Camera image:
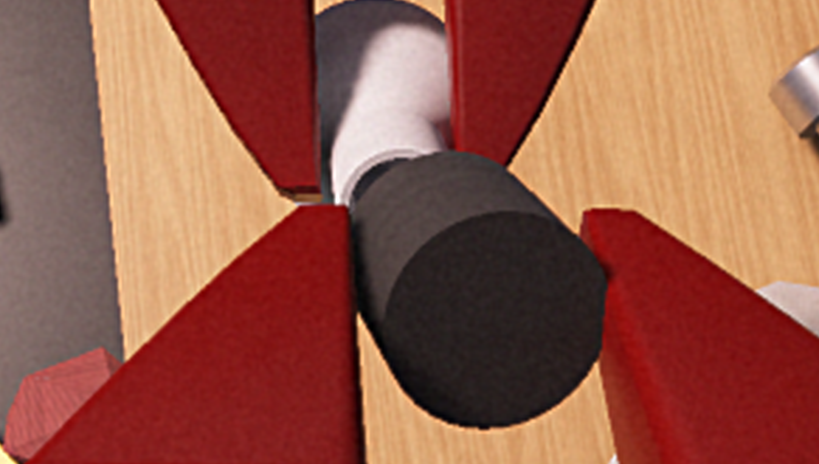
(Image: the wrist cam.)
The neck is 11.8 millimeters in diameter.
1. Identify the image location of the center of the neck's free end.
[401, 208]
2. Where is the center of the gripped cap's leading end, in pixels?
[442, 249]
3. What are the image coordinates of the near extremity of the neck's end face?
[384, 148]
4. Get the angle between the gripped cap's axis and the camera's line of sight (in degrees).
25 deg
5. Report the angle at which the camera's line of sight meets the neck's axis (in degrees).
18 deg
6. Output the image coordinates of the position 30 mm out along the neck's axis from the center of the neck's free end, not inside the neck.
[432, 333]
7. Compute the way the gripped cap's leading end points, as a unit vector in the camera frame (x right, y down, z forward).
[-0.17, -0.29, 0.94]
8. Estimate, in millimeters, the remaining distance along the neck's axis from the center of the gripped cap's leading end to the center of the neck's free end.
16.6 mm
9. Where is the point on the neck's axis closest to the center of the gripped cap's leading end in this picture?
[416, 270]
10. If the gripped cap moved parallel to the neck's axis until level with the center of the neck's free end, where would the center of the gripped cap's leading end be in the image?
[423, 189]
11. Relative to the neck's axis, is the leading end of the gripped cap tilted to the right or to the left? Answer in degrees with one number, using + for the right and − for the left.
-8
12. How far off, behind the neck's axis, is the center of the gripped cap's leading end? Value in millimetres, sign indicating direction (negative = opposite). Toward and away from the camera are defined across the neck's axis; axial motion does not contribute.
-1.2
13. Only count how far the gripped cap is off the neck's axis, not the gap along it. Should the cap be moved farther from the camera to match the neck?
Yes
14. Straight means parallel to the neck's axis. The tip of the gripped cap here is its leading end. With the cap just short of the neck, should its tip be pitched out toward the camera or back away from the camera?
Back away from the camera
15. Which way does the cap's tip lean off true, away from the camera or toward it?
Toward
